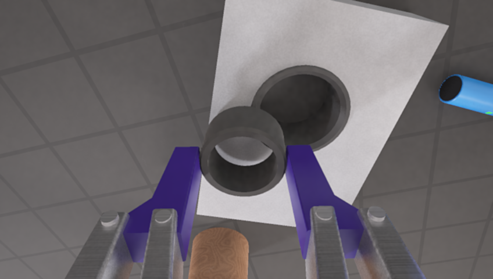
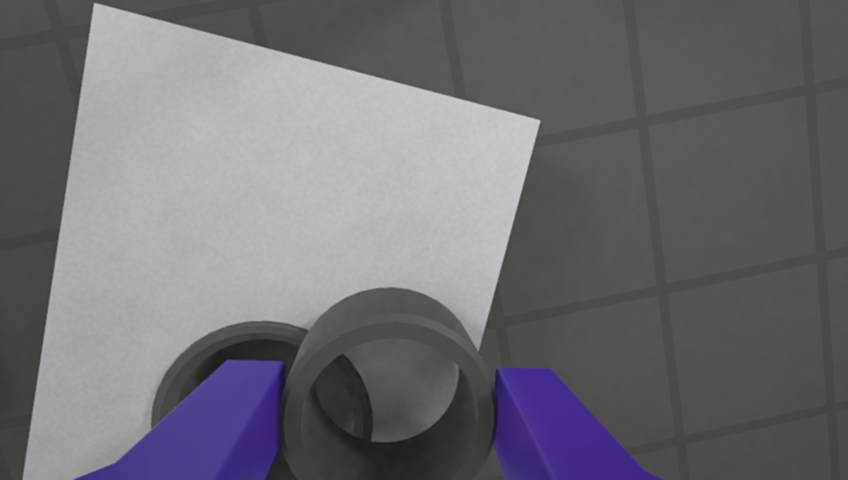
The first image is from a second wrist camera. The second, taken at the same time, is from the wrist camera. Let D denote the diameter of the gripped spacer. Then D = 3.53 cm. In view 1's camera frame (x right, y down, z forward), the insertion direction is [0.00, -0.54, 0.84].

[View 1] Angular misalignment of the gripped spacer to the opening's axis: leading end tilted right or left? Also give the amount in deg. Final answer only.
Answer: Right, 2°
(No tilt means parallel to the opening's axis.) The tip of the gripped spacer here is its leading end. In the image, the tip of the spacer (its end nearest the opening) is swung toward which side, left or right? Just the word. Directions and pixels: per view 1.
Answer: right
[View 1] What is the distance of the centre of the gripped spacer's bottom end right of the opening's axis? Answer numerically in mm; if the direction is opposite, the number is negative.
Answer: -26.0
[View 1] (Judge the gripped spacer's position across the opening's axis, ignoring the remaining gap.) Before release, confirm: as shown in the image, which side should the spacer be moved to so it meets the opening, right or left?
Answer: Right
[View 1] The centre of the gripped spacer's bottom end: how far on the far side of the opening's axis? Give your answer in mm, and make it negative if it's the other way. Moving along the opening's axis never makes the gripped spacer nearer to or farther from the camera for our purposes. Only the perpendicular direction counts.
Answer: 7.8
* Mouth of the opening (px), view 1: [300, 115]
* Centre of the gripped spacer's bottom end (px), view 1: [244, 141]
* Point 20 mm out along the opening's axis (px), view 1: [309, 140]
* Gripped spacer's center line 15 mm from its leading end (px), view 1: [242, 161]
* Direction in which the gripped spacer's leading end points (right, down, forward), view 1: [0.04, -0.54, 0.84]
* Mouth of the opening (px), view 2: [262, 428]
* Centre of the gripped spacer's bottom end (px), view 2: [387, 375]
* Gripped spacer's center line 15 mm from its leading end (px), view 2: [390, 413]
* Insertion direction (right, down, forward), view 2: [-0.06, -0.14, 0.99]
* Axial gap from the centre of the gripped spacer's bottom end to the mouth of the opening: 1.5 mm
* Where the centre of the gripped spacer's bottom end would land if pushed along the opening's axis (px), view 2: [387, 372]
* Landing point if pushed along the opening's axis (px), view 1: [244, 139]
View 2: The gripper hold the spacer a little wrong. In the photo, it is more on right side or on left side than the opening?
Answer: Right side
